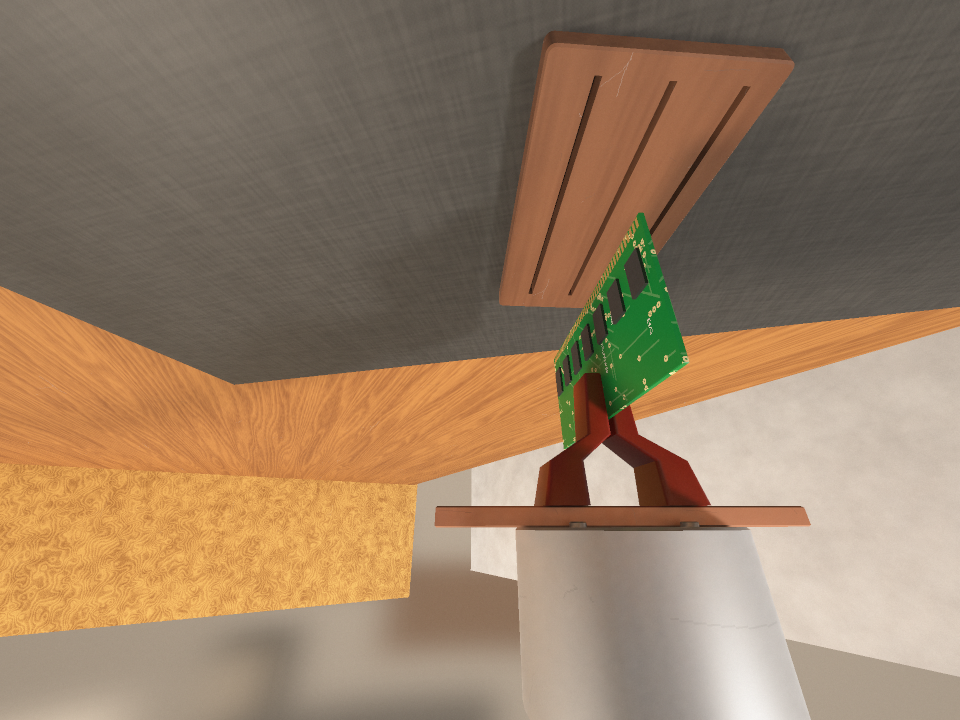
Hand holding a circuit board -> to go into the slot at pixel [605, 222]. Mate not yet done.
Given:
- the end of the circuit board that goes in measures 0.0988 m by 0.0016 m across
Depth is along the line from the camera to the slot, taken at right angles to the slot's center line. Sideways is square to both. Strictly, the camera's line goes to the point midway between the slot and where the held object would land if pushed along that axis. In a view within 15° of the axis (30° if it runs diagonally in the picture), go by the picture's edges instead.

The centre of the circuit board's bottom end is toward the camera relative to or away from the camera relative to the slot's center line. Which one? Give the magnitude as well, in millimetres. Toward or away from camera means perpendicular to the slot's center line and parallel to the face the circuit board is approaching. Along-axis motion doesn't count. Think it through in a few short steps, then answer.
Leading end at (585, 308), slot at (605, 222)
Gap along the axis ≈ 29.4 mm
Pushed straight in, it lands at (576, 255)
Its miss has a component of 24.0 px away from the camera
Scale that way ≈ 1.6 px/mm
Offset = 24.0 / 1.6 = 15.0 mm
Answer: Away, 15.0 mm
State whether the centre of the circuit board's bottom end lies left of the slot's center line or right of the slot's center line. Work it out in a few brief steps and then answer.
Leading end at (585, 308), slot at (605, 222)
Gap along the axis ≈ 29.4 mm
Pushed straight in, it lands at (576, 255)
Its miss has a component of 35.0 px left
Scale that way ≈ 2.44 px/mm
Offset = 35.0 / 2.44 = 14.3 mm
Answer: Left
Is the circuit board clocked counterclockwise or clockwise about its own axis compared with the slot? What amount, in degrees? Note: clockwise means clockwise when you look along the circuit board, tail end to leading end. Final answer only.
0°
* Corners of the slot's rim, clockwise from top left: (666, 88), (673, 89), (572, 293), (568, 293)
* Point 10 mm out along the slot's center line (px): (609, 240)
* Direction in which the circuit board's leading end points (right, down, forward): [0.00, -0.90, 0.44]
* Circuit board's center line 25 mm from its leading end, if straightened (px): (593, 360)
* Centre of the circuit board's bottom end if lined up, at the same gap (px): (618, 278)
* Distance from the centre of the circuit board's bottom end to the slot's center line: 20.7 mm
